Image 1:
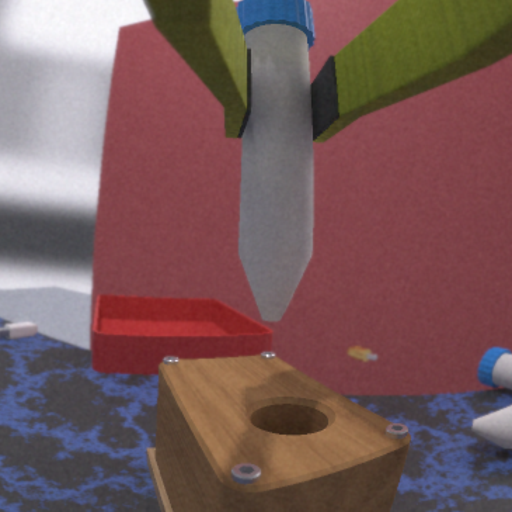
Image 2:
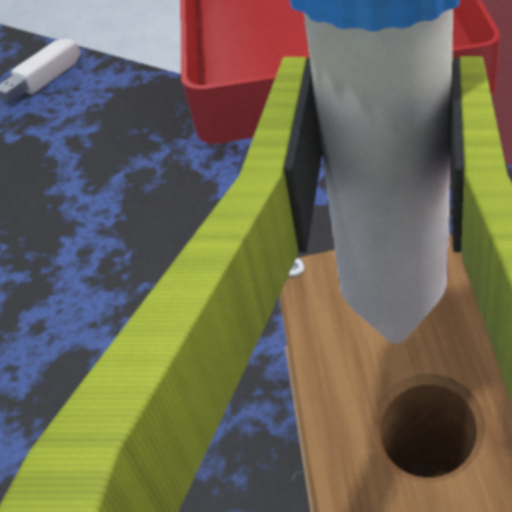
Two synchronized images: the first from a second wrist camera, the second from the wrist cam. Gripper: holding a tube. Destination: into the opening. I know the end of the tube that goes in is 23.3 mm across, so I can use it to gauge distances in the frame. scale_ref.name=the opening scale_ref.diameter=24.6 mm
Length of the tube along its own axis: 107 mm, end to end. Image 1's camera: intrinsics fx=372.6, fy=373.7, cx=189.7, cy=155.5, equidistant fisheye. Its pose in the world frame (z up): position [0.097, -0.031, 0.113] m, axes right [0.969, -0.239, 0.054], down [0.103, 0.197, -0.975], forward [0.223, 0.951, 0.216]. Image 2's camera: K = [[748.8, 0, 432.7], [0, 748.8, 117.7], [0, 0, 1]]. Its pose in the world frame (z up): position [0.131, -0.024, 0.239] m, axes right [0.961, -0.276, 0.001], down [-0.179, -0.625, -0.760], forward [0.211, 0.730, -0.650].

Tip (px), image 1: (271, 319)
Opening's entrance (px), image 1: (290, 414)
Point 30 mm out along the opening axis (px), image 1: (299, 325)
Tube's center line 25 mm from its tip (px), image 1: (275, 240)
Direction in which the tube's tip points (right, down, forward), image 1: [-0.05, 0.97, -0.22]
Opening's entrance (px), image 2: (428, 425)
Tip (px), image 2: (396, 332)
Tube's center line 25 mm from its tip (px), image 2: (392, 264)
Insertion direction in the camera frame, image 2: [0.00, 0.76, 0.65]
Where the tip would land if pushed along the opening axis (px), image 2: (399, 399)
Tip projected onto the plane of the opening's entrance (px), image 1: (263, 406)
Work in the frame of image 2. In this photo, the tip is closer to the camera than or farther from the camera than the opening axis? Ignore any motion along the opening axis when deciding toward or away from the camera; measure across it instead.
Farther
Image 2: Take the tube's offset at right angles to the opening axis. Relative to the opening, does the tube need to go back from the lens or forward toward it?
Forward toward the lens, 7.2 mm.
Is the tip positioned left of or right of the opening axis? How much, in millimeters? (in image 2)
7.1 mm left
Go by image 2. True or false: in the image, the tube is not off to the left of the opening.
False
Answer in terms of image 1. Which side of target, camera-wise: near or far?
Far.
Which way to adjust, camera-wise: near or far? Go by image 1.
Near.
